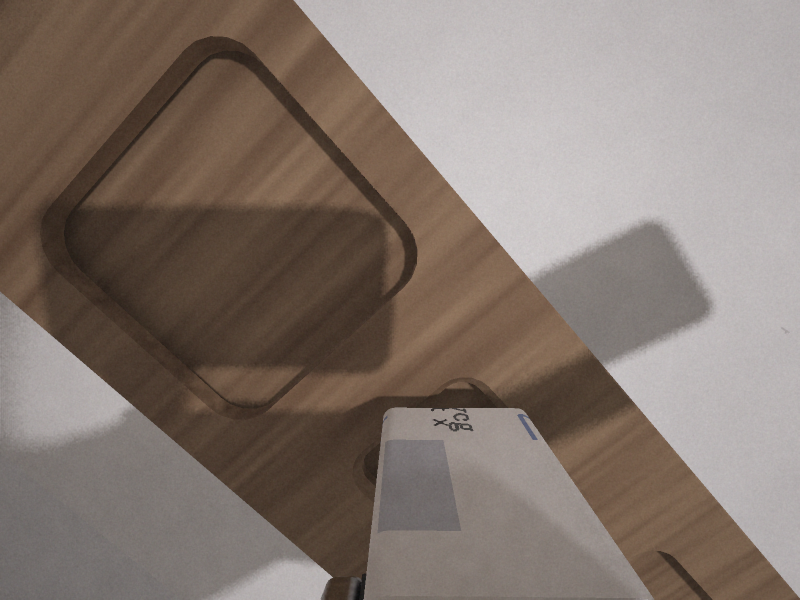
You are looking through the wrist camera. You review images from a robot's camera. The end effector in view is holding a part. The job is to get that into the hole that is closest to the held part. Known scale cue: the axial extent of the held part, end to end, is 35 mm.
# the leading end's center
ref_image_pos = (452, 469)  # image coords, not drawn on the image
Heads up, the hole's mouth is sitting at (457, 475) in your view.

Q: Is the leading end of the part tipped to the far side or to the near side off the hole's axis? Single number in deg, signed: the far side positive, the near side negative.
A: 0

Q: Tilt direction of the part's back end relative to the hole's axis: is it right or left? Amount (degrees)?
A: 0°

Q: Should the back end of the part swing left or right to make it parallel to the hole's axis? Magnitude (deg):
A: 0°

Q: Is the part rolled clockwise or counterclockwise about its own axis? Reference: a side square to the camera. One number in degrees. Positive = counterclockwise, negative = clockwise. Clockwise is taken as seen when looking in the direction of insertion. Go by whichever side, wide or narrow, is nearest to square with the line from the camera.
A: -12

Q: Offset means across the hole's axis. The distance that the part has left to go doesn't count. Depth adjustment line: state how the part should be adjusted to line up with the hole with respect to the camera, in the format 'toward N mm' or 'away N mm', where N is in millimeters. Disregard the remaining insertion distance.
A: away 7.5 mm

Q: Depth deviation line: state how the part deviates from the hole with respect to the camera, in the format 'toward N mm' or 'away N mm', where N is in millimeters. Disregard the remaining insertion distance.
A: toward 7.5 mm

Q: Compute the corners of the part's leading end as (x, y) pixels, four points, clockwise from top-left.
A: (386, 409), (523, 409), (514, 525), (387, 524)

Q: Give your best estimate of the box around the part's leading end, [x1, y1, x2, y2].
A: [386, 409, 523, 525]

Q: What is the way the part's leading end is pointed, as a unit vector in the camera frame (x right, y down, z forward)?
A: [0.01, -0.19, 0.98]

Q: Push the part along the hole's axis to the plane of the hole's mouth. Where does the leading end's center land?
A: (447, 447)
